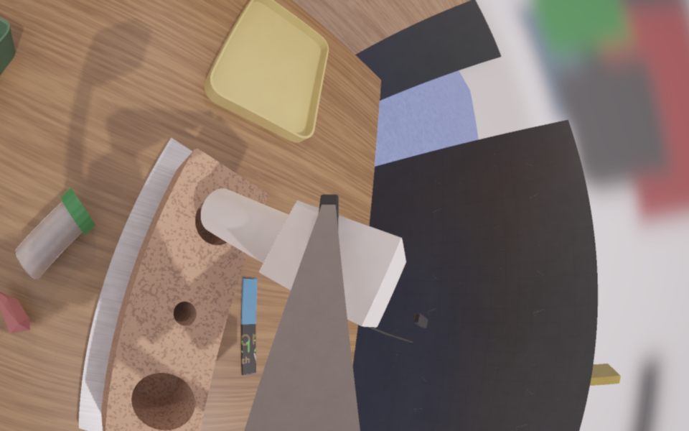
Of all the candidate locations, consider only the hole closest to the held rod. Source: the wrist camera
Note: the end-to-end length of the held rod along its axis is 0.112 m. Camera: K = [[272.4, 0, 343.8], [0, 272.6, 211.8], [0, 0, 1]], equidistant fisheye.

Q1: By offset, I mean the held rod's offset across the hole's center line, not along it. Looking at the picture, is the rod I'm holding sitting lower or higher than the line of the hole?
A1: higher

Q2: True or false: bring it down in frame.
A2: True

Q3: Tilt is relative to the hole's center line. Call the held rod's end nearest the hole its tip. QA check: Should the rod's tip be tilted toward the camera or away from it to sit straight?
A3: The tip should be tilted 10.6° away from the camera.

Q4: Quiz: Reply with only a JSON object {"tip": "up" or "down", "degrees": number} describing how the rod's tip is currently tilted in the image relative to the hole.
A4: {"tip": "up", "degrees": 28.7}

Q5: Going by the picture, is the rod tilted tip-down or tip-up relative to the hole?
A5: tip-up
